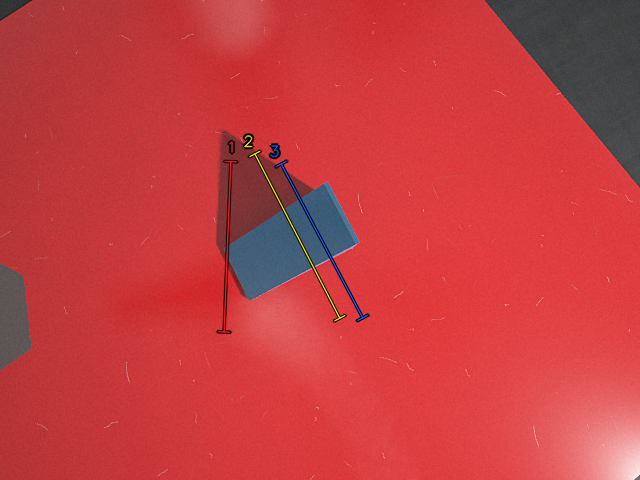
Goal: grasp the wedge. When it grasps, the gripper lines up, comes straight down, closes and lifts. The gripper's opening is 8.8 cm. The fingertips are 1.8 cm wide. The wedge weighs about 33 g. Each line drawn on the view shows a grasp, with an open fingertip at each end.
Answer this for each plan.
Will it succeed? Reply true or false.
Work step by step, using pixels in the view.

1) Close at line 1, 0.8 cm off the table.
Open fingertips: (224, 331) and (230, 161)
Way in: clear.
The fingers overlap it by 0.2 cm from their tips.
They meet a corner or a slope.
That's too steep for friction to hold.
Answer: false
